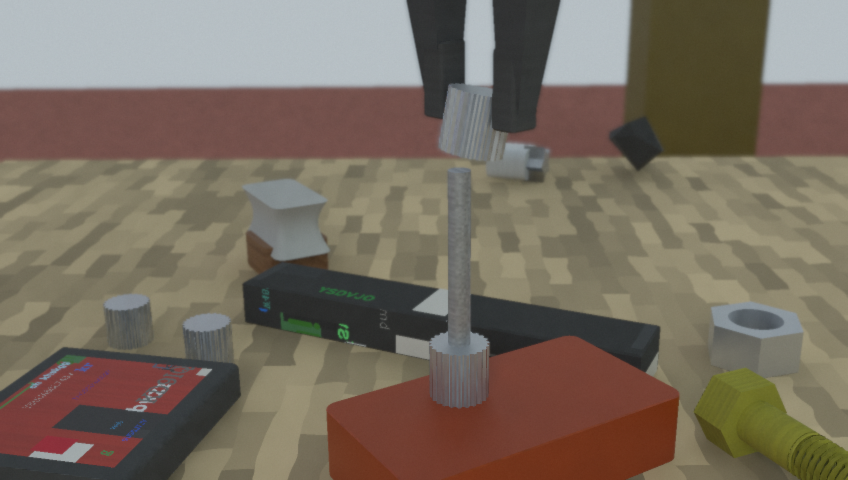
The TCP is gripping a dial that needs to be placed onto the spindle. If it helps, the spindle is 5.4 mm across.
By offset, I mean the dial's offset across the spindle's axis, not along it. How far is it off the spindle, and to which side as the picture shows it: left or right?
2.5 mm to the right
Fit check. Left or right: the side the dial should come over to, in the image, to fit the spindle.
Left
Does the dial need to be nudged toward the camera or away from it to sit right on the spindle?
Away from it
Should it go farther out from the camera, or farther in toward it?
Farther out from the camera, 5.4 mm.
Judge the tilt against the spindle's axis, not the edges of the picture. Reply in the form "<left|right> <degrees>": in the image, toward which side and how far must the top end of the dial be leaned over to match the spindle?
left 10
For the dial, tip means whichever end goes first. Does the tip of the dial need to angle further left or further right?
Further right
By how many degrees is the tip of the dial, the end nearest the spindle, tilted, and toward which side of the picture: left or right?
10° to the left
